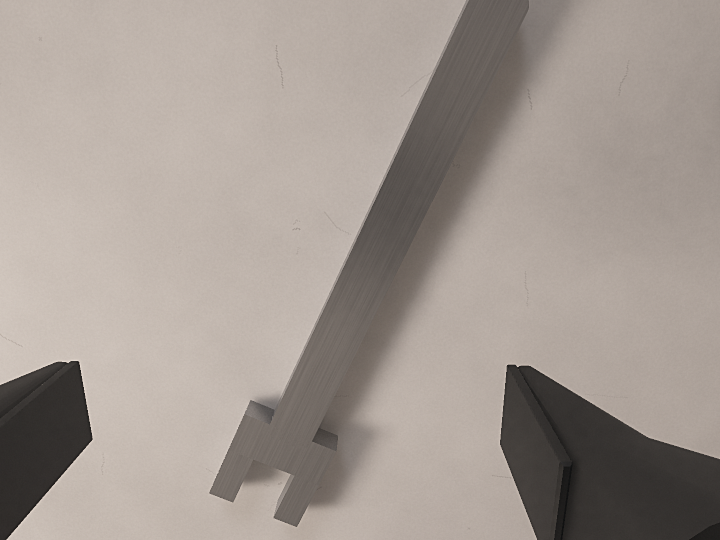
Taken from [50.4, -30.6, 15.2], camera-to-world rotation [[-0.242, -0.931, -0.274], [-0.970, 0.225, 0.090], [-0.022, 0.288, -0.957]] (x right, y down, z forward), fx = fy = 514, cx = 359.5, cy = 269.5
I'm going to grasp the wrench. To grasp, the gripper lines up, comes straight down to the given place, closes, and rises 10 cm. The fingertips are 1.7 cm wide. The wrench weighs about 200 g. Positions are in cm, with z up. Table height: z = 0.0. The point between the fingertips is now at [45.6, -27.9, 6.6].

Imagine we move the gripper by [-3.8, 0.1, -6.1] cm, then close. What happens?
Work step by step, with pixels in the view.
Open fingertips: [228, 401] and [474, 404]
Their height above the table: 0.5 cm
Way in: clear.
The fingers overlap it by 0.4 cm from their tips.
Width at the pads: 2.0 cm
Once gripped, the pads press on it head-on.
Weight: about 200 g
Center of mass: [350, 307], 4.0 cm horizontally from the middle of where it's gripped
The pads can hold that.
Answer: It's held firmly, and lifts cleanly.
